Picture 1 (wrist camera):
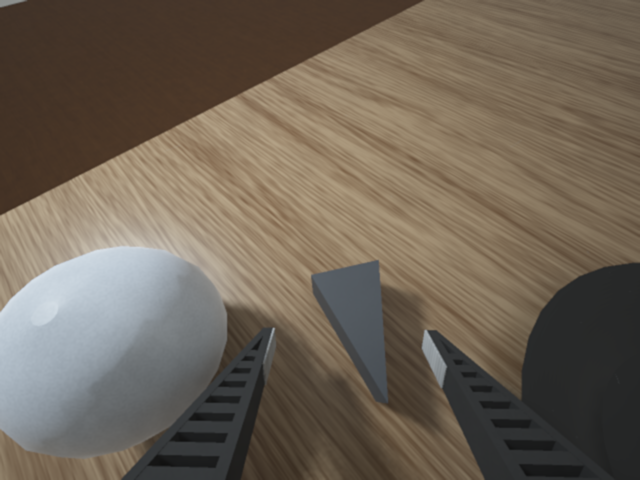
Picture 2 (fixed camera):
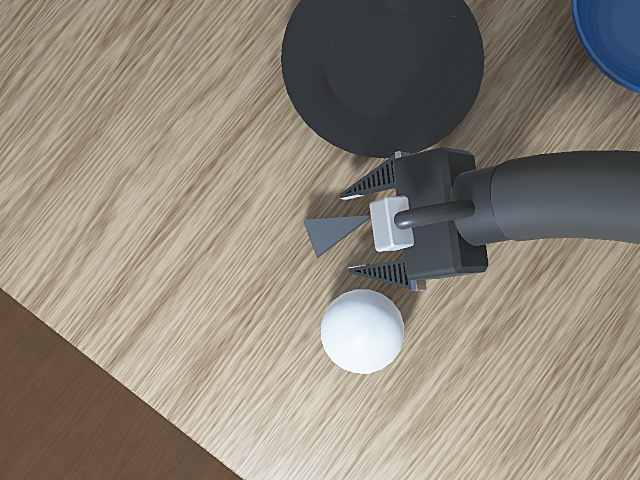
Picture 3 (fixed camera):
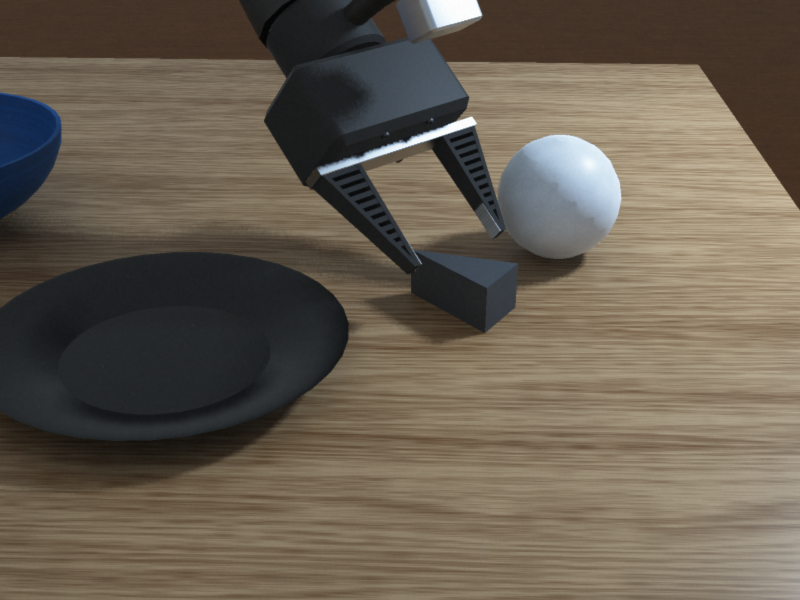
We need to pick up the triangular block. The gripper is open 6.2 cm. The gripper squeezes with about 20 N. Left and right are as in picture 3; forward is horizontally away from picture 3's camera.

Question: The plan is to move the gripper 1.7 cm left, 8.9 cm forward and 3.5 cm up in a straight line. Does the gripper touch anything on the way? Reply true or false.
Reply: false
